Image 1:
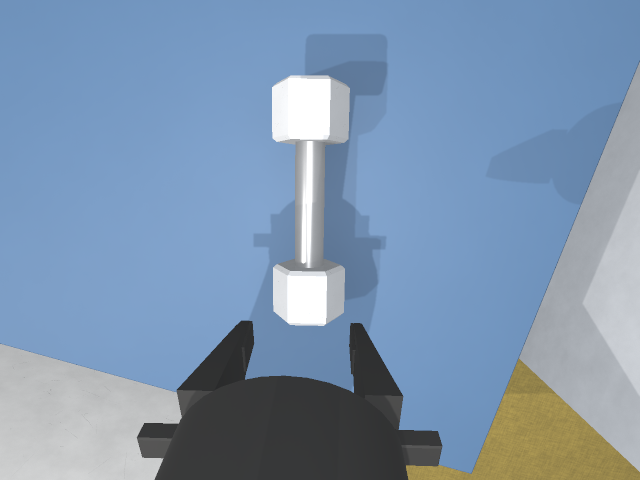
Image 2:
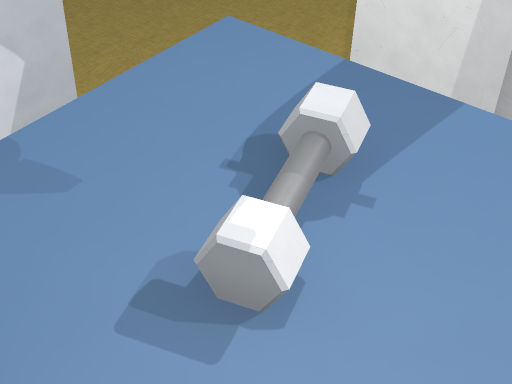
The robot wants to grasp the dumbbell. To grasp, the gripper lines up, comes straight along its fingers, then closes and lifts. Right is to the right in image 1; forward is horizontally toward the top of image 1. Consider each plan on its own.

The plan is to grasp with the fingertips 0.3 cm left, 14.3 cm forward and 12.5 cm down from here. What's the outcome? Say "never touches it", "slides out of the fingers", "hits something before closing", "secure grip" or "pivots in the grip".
never touches it

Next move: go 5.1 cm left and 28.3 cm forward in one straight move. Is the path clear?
Yes.

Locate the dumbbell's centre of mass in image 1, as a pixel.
(309, 205)
